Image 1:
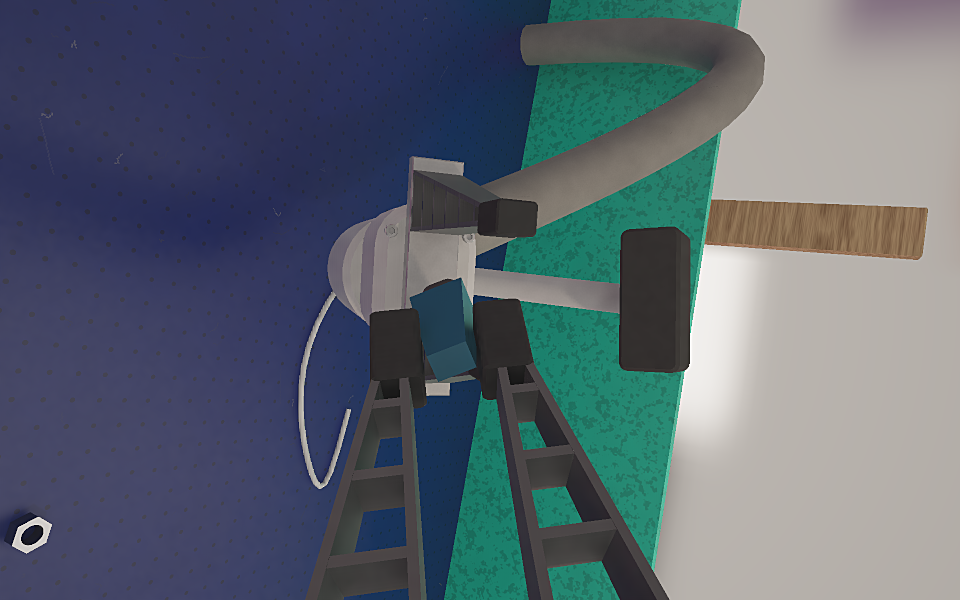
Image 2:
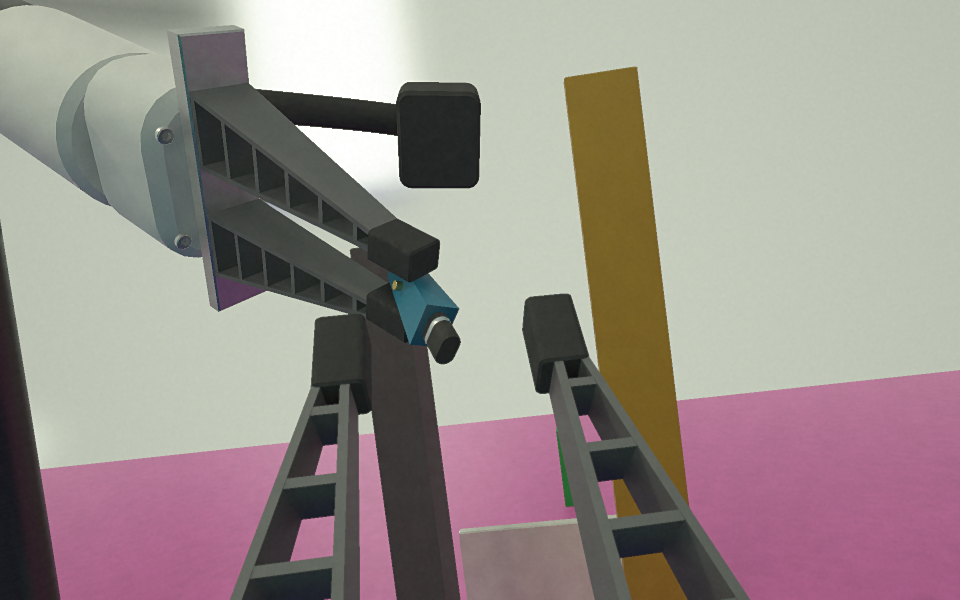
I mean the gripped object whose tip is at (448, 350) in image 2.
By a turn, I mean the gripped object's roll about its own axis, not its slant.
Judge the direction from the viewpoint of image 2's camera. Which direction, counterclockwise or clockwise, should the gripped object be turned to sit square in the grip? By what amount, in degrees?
counterclockwise, 16.9 deg
